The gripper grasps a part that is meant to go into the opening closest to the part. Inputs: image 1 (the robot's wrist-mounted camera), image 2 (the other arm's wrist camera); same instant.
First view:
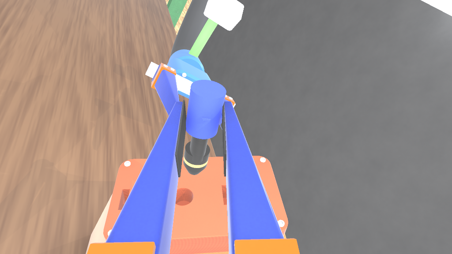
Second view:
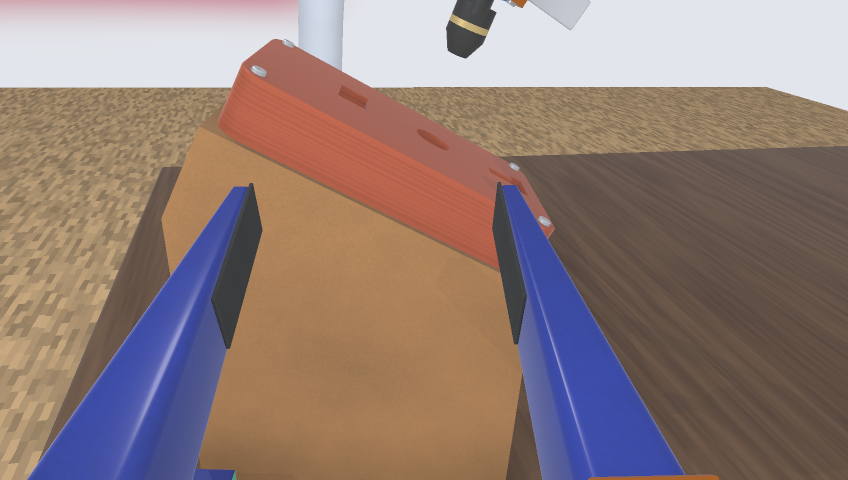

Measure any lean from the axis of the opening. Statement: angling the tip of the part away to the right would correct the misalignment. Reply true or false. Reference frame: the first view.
true
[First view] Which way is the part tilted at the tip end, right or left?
Left
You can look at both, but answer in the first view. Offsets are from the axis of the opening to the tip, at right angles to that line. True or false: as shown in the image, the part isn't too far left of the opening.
True
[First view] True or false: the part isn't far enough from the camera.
True
